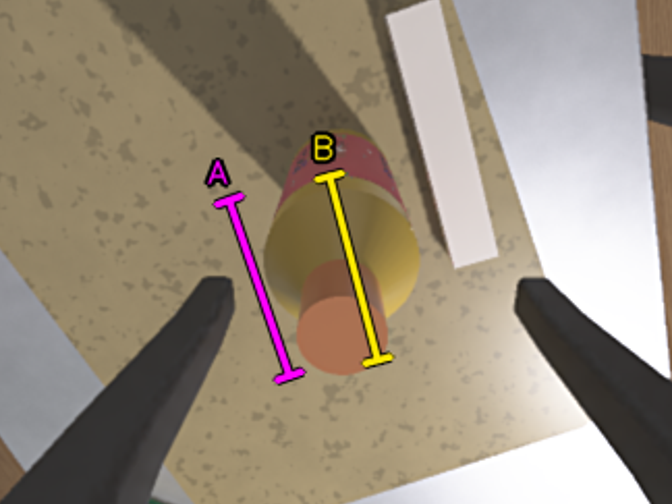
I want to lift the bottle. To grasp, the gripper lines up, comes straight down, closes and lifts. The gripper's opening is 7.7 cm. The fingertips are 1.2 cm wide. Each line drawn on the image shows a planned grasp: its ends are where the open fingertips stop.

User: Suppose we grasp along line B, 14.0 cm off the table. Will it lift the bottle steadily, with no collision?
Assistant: Yes.
